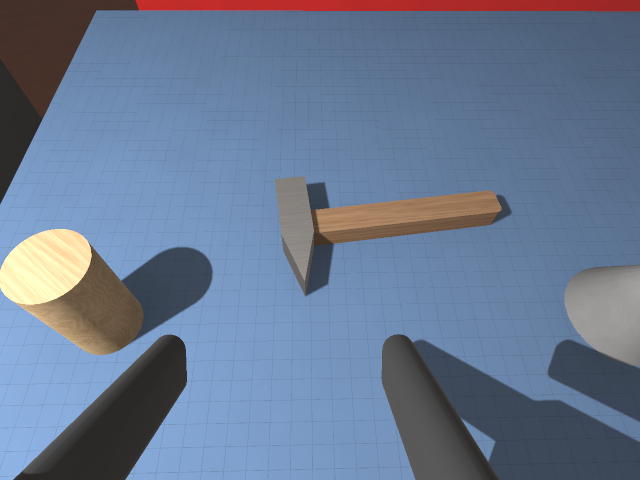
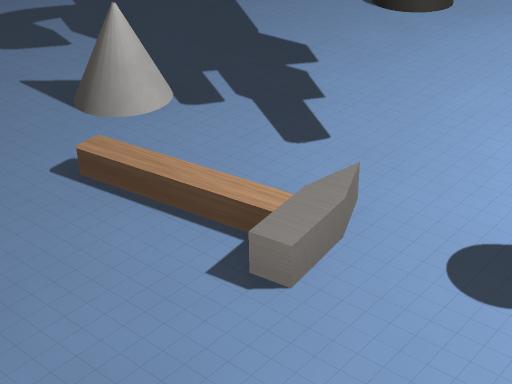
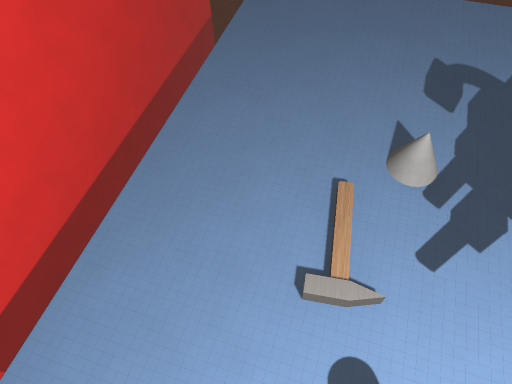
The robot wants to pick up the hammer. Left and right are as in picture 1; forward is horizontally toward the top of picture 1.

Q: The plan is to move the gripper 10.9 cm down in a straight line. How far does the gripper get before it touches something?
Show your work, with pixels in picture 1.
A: Path of the gripper's tip: (284, 363) to (295, 419)
Height above the table: 14.8 cm to 3.9 cm
Nothing is in the way.
Answer: All the way
